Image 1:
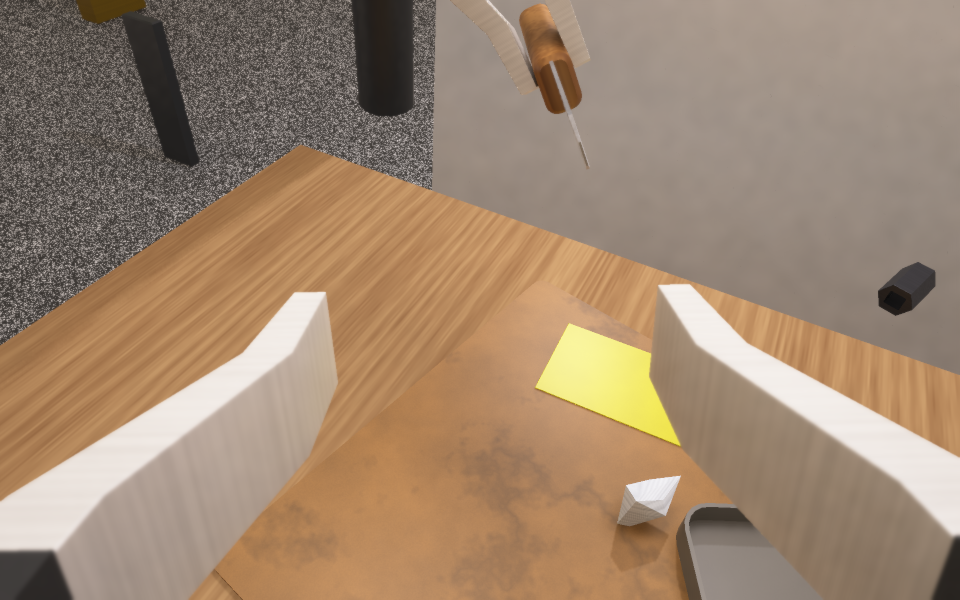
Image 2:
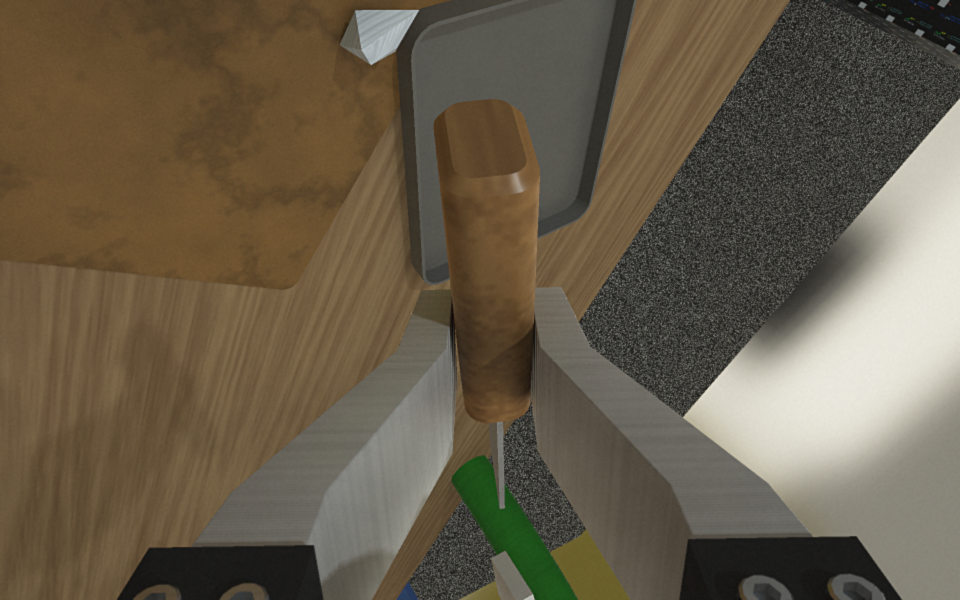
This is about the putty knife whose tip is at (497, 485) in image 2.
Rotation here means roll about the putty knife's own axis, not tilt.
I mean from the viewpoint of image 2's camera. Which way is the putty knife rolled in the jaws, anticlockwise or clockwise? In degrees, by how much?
7° anticlockwise
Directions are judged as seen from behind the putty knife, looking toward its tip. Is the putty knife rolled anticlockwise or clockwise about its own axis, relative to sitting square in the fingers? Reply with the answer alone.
Anticlockwise
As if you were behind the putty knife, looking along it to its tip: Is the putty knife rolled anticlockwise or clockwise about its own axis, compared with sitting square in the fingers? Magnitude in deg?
7° anticlockwise
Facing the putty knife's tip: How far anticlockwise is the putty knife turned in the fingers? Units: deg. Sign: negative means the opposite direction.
-7
